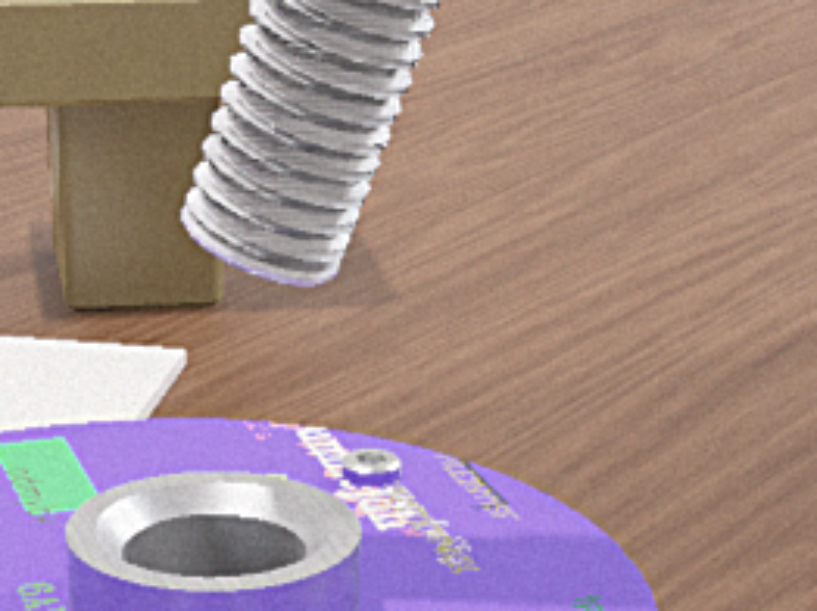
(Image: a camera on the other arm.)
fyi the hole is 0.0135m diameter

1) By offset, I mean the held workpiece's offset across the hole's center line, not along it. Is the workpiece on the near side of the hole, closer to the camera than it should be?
No
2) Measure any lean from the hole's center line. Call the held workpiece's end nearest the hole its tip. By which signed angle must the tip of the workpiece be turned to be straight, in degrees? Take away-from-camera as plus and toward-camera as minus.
-5°
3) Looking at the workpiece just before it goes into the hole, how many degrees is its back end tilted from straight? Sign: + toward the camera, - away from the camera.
+5°
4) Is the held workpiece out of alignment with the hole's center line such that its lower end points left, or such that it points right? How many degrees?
19° left
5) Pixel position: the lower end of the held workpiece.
(258, 245)
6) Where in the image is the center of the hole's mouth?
(213, 527)
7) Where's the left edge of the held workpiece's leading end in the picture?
(180, 218)
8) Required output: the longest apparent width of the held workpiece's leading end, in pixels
165
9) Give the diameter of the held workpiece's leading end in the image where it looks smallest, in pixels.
58
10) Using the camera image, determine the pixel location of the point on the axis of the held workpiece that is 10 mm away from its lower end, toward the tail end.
(308, 107)
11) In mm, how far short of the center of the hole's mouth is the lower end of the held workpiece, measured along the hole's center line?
18 mm
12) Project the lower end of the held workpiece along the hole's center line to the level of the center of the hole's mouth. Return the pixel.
(258, 488)
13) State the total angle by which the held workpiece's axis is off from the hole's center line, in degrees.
20
